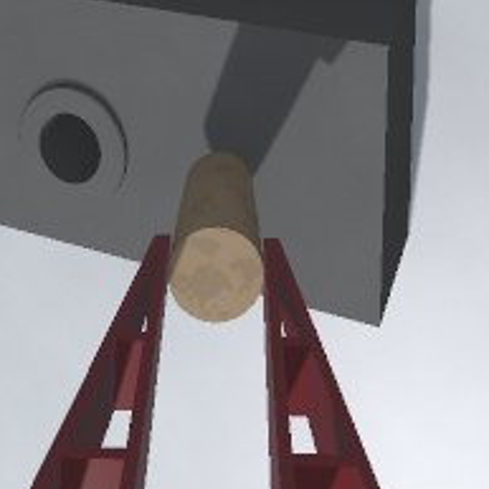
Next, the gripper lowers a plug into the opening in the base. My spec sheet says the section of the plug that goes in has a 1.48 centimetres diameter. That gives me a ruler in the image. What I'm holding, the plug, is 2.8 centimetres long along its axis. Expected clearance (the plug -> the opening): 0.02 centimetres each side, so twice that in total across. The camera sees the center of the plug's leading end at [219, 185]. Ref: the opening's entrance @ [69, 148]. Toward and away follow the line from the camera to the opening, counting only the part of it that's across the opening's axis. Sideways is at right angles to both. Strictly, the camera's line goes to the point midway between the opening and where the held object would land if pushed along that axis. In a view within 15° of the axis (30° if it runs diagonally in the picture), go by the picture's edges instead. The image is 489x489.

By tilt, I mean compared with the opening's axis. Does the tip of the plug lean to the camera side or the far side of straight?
It leans to the far side, by 14.9°.

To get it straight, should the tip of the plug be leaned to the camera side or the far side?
Lean it 14.9° to the camera side.

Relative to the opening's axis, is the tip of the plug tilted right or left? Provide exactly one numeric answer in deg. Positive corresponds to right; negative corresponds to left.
-14.6

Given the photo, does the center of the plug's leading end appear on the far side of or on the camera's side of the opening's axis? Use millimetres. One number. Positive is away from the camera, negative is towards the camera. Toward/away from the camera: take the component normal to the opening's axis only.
-24

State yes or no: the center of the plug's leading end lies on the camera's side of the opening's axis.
Yes

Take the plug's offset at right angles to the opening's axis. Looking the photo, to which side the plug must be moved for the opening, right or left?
Left

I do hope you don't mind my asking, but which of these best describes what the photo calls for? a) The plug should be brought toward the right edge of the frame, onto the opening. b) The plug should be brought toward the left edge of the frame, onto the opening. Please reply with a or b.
b

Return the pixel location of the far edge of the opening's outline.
[49, 170]

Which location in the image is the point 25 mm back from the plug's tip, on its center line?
[216, 262]

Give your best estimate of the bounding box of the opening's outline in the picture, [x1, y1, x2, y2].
[39, 112, 100, 183]

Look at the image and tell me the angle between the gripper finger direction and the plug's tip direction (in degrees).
0.0 deg

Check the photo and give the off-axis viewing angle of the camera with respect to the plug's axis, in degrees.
27.4 deg

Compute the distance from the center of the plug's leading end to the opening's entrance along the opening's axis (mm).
4 mm

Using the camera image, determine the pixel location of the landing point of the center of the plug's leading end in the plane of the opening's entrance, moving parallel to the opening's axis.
[226, 174]

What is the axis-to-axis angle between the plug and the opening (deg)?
20.7 deg
